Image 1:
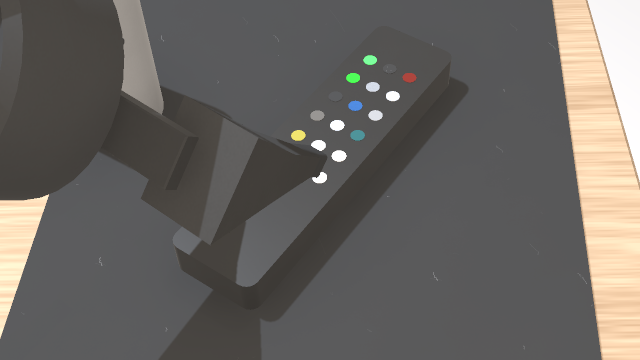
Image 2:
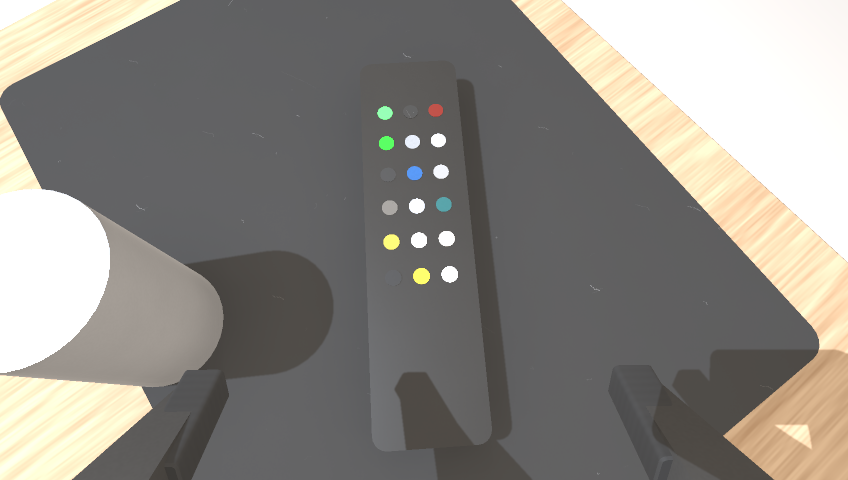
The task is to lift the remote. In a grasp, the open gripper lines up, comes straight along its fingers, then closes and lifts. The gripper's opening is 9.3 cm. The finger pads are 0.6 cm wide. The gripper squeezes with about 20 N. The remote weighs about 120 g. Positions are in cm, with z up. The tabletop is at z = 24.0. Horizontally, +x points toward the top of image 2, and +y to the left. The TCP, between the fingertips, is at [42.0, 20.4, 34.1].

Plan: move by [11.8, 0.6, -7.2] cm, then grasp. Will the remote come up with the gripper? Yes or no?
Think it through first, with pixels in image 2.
Open fingertips: [303, 117] and [510, 116]
Their height above the table: 2.9 cm
Way in: clear.
Between the pads: nothing. They close 1.1 cm to the side of it.
Answer: No
